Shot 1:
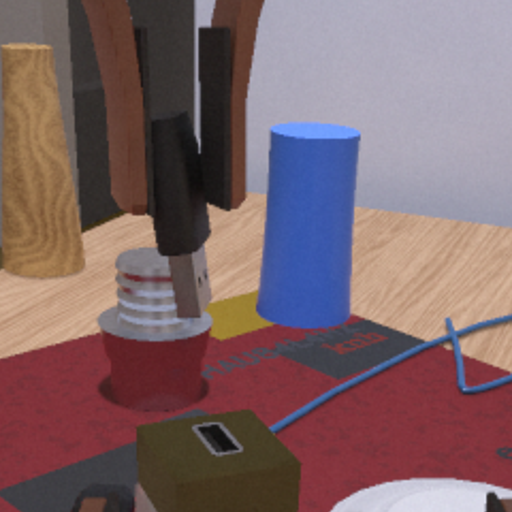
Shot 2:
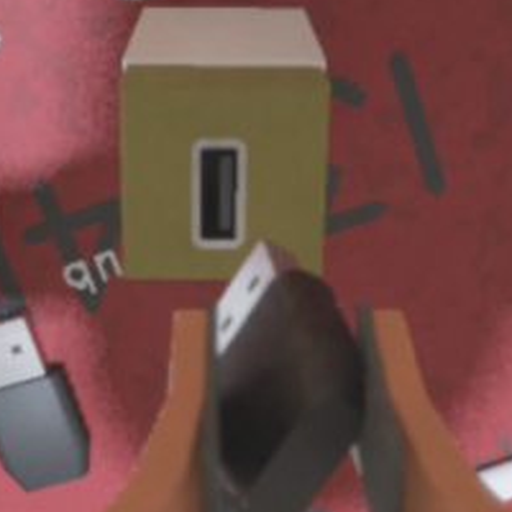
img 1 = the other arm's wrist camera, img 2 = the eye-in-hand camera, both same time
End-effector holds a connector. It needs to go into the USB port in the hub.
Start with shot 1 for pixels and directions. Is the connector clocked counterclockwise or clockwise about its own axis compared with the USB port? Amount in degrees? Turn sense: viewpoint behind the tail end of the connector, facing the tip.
Clockwise, 30.5°

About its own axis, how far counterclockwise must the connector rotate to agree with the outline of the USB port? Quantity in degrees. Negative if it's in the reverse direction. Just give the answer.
30.5

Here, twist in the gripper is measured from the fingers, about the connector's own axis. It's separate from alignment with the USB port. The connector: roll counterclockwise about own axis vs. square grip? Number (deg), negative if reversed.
-31.6

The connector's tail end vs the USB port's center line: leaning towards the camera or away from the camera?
Away

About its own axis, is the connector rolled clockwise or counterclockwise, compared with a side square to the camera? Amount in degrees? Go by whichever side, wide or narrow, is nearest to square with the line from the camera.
Clockwise, 13.3°

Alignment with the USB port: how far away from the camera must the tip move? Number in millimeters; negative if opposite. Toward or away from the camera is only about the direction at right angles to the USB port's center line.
-2

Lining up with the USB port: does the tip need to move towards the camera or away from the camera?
Towards

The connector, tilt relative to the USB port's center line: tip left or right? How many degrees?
Right, 8.9°

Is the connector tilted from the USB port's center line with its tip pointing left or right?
Right
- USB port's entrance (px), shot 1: (217, 438)
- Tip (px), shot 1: (195, 309)
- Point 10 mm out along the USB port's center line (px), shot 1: (218, 392)
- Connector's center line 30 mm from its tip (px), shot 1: (169, 140)
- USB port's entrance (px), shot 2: (218, 194)
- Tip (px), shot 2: (250, 289)
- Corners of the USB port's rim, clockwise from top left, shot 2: (200, 146), (238, 147), (236, 240), (199, 240)
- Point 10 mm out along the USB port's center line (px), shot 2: (218, 216)
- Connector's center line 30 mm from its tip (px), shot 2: (296, 438)
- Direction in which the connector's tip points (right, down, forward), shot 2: [-0.12, -0.49, 0.86]
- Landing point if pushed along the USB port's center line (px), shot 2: (246, 220)
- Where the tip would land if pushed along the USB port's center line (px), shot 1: (195, 433)
